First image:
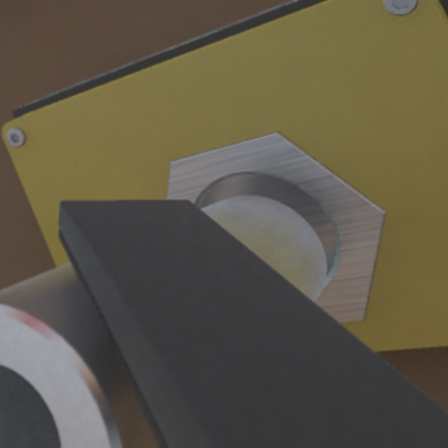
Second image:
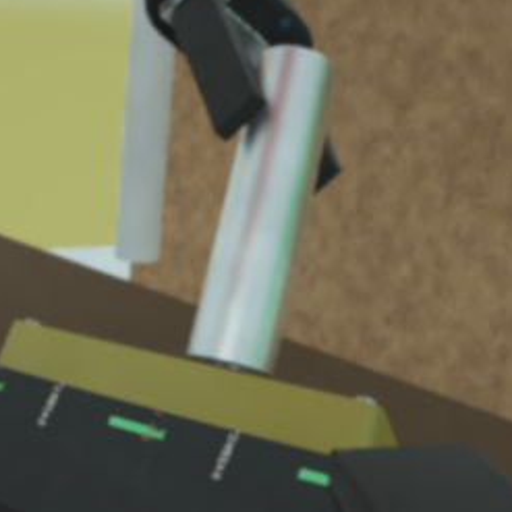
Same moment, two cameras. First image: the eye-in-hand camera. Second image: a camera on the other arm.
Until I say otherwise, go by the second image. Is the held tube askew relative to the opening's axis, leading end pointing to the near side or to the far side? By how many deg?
far side, 9°
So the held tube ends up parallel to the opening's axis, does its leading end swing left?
yes
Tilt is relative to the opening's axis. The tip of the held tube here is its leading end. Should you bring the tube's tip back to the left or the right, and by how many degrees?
The left, 5°
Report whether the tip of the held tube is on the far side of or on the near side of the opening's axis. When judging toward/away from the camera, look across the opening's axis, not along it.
far side
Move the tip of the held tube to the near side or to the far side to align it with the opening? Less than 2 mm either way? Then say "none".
none
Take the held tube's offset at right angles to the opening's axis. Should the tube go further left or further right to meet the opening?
right
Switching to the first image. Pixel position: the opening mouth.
x=260, y=236
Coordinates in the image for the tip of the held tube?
x=255, y=256
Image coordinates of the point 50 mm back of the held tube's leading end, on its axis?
x=185, y=304
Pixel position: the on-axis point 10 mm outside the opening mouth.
x=252, y=250
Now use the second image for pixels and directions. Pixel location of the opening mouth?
x=219, y=405
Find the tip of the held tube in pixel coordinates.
x=229, y=365
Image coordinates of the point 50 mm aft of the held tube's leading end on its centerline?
x=262, y=227
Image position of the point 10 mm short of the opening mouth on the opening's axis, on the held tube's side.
x=228, y=377
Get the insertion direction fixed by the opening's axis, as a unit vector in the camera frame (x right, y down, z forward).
[-0.35, 0.89, -0.29]
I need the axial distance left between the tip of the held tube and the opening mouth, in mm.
14 mm
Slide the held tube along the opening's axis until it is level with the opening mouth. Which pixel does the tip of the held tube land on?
x=215, y=404
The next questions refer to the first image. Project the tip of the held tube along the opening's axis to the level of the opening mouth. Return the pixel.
x=267, y=236
